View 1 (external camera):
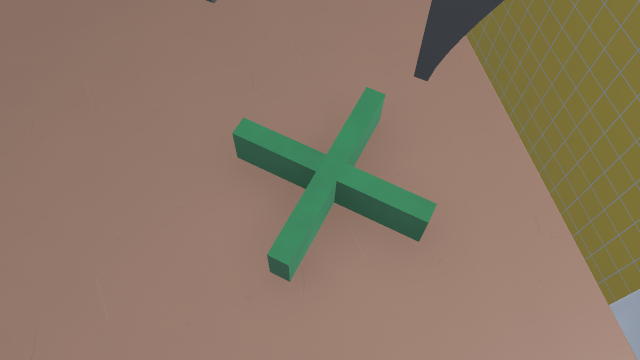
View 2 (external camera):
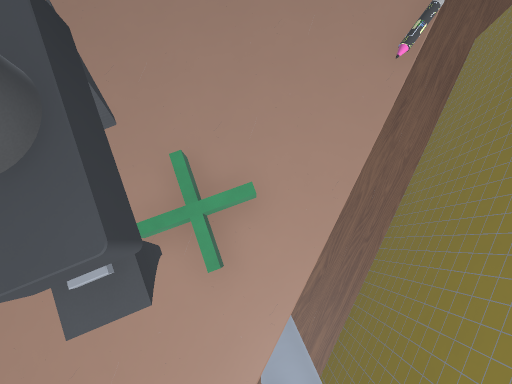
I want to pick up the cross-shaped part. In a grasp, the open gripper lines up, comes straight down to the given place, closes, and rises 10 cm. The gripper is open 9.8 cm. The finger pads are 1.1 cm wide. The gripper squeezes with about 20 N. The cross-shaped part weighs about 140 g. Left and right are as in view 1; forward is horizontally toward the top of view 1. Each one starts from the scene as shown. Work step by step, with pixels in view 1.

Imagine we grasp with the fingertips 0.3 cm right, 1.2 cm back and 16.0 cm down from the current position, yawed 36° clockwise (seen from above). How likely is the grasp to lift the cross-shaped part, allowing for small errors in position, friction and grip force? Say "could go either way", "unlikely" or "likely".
Open fingertips: (283, 156) and (350, 267)
Their height above the table: 1.3 cm
Way in: a finger hits the cross-shaped part at (276, 144).
Answer: unlikely

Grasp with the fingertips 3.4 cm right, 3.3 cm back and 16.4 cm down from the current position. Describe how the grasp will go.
Open fingertips: (295, 212) and (425, 268)
Their height above the table: 1.0 cm
Way in: clear.
The fingers overlap it by 2.4 cm from their tips.
Width at the pads: 2.1 cm
Once gripped, the pads press on it head-on.
Weight: about 140 g
Center of mass: (330, 179), 3.2 cm horizontally from the middle of where it's gripped
The pads can hold that.
Answer: It's held firmly, and lifts cleanly.

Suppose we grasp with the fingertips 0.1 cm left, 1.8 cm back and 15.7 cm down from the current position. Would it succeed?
Open fingertips: (246, 188) and (374, 244)
Their height above the table: 1.6 cm
Way in: clear.
The fingers overlap it by 1.7 cm from their tips.
Width at the pads: 1.6 cm
Once gripped, the pads press on it head-on.
Weight: about 140 g
Center of mass: (330, 179), 3.3 cm horizontally from the middle of where it's gripped
The pads can hold that.
Answer: Yes
